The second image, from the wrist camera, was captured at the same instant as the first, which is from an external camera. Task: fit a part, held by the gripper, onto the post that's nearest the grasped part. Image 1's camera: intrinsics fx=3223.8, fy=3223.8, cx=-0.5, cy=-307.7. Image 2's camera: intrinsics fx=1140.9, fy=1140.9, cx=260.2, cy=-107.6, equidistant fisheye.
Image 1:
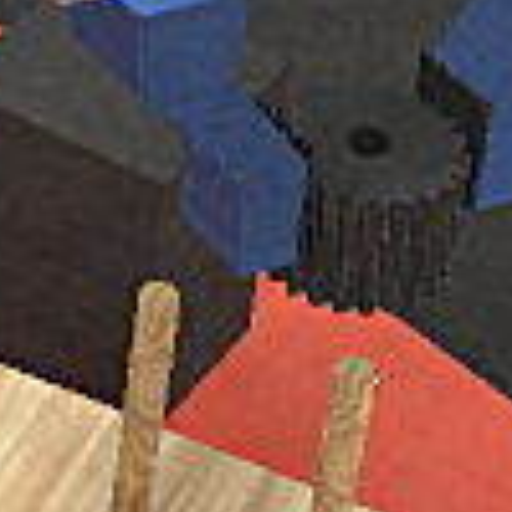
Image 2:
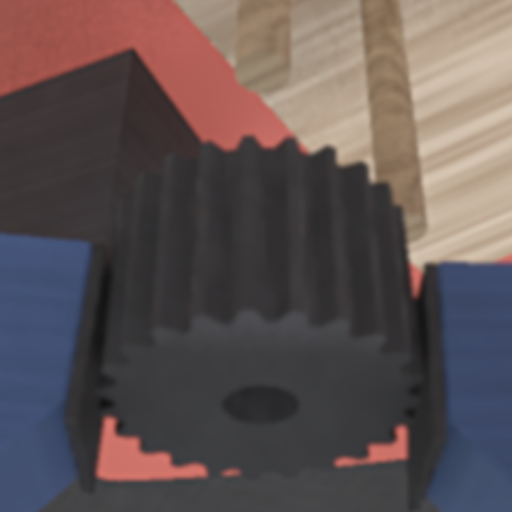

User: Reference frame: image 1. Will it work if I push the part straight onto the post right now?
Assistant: No. Shift the part 3.5 mm right and 3.9 mm to the near side. Then guide it straight on.
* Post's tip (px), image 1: (356, 369)
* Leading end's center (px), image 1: (351, 249)
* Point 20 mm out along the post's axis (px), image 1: (377, 255)
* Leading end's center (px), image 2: (260, 236)
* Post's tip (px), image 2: (263, 72)
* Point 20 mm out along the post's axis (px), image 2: (259, 224)
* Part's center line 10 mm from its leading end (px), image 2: (260, 323)
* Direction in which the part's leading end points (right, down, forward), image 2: [0.00, -0.54, 0.84]
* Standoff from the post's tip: 17.0 mm
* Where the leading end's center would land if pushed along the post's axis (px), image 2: (262, 110)
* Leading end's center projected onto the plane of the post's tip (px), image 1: (333, 346)
